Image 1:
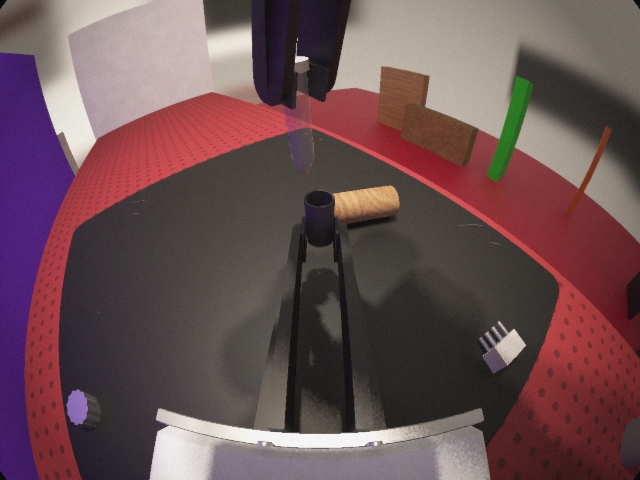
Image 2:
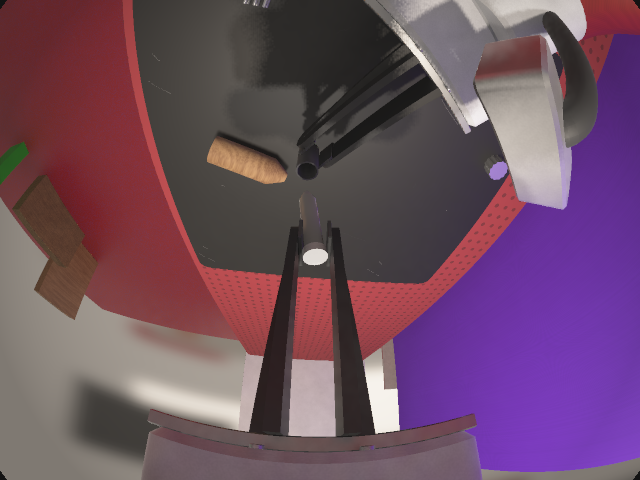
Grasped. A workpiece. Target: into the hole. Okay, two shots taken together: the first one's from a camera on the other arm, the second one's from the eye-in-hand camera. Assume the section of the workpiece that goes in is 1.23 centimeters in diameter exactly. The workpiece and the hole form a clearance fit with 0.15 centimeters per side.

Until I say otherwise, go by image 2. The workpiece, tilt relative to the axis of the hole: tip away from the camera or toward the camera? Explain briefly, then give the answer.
If it were straight, the workpiece would be seen about 40° from end-on
It's seen about 35° from end-on
Its back end leans 40 - 35 = 5° toward the camera, so its tip points away from the camera
Final answer: Away

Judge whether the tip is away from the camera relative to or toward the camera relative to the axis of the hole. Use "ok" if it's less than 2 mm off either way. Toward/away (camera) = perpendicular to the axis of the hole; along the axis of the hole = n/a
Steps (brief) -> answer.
Image 2: tip at (306, 192), hole at (307, 171)
Image 1: tip at (305, 173), hole at (319, 198)
Let g be the gap along the axis, d the offset away from image 2's camera, and s the offset to the right in image 2
s ≈ 0.8 mm
In image 2 it looks 16.1 mm out along the axis: 0.57 g + 0.82 d = 16.1
In image 1 it looks 14.4 mm out along the axis: 0.81 g + 0.46 d - 0.35 s = 14.4
Solving: g = 11.5 mm, d = 11.6 mm
Final answer: Away

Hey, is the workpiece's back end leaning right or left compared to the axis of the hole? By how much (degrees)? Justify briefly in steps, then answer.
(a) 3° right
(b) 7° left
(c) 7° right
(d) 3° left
Tip at (306, 192)
50 mm back along its center line: (312, 238)
If it were straight, that would be at (302, 243)
The difference has a component of 10.0 px right
At about 1.6 px/mm, that's 10.0 / 1.6 = 6.2 mm
Its back end leans asin(6.2 / 50) = 7° that way, so its tip points left
Final answer: c

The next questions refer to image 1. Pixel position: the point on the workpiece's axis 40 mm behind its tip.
(297, 110)

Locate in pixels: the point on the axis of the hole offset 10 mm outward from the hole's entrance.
(319, 183)

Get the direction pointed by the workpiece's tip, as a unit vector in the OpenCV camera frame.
[0.06, 0.59, 0.81]

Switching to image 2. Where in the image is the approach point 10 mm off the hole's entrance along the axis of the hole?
(306, 178)

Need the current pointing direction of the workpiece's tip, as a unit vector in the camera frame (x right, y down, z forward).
[-0.12, -0.72, 0.69]

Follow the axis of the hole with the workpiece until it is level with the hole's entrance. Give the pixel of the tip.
(307, 183)

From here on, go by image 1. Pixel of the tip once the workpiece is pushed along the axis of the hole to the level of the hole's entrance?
(306, 190)
